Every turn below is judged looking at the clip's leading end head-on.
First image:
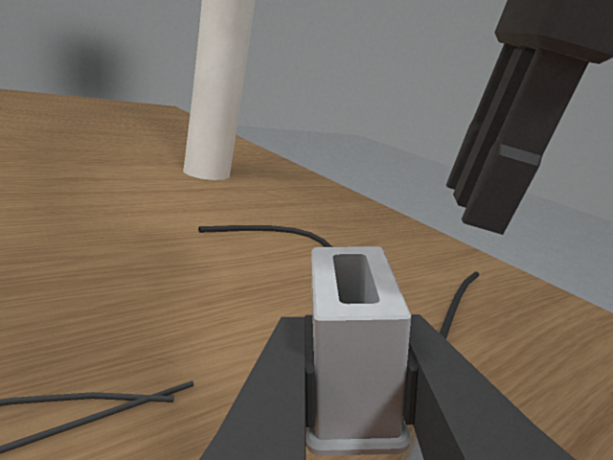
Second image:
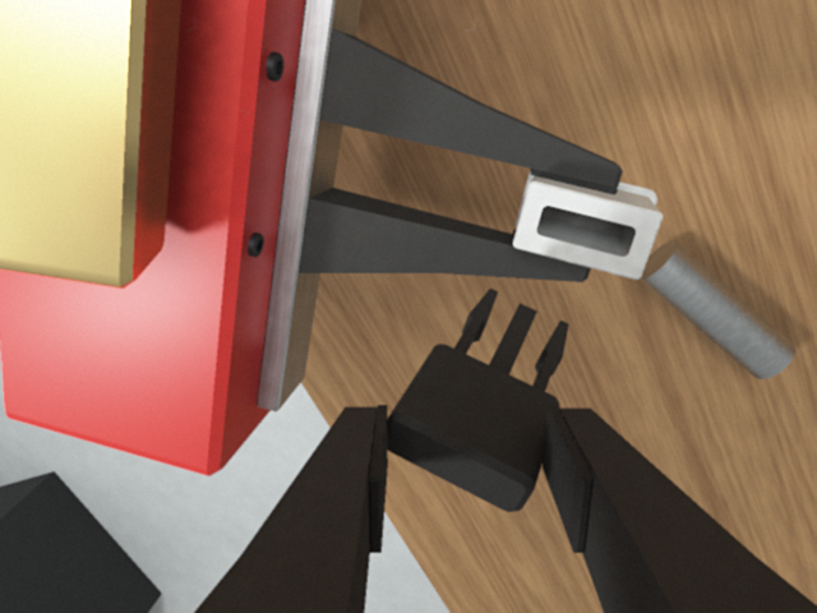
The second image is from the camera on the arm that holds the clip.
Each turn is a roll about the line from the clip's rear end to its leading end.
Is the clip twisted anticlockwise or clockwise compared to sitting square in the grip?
Anticlockwise
